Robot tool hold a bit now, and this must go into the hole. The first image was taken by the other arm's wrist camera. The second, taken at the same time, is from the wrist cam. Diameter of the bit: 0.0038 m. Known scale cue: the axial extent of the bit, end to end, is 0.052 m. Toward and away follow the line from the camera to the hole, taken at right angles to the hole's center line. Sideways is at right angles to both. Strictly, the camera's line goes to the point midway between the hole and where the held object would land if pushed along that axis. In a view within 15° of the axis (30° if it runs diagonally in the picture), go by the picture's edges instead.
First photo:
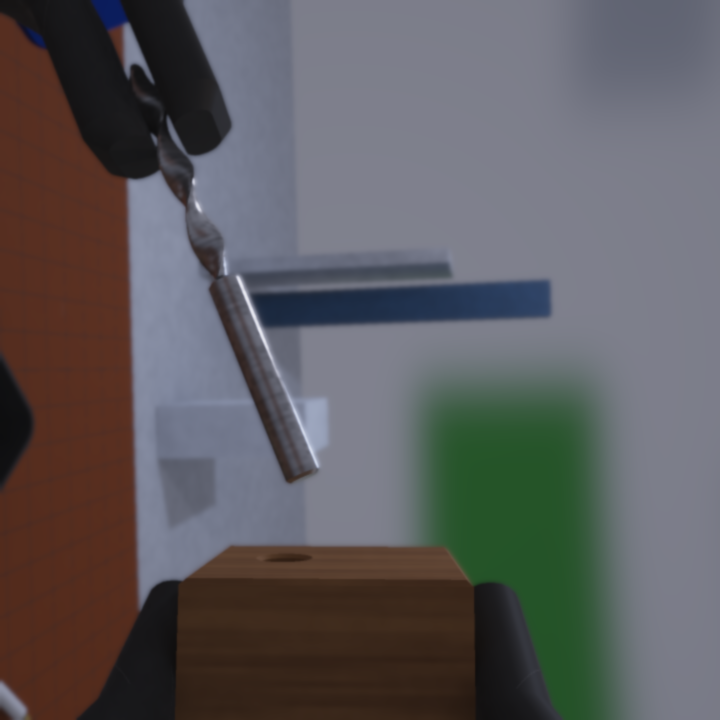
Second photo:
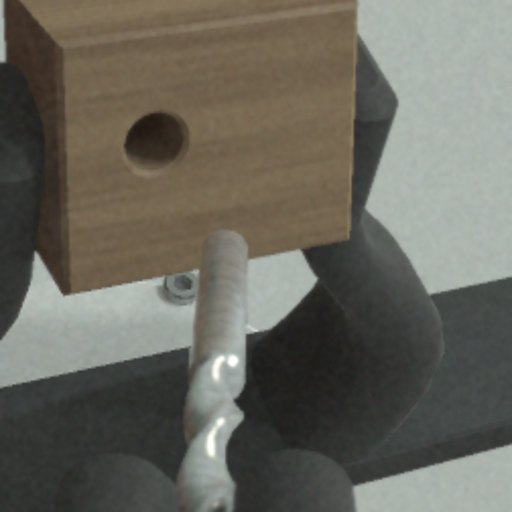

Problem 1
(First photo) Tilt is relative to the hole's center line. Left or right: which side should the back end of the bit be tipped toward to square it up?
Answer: Right
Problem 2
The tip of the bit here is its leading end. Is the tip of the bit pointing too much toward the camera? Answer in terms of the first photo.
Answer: Yes
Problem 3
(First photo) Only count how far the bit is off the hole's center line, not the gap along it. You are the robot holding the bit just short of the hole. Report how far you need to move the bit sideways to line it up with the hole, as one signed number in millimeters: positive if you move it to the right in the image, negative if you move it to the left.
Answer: -2.0 mm
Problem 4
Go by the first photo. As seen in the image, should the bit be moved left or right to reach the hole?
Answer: Left
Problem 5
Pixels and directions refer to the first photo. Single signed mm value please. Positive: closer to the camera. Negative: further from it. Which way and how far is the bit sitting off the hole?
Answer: 6.3
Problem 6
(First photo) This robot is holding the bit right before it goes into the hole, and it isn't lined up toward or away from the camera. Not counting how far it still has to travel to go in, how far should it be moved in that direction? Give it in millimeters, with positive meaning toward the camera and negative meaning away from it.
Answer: -6.3 mm
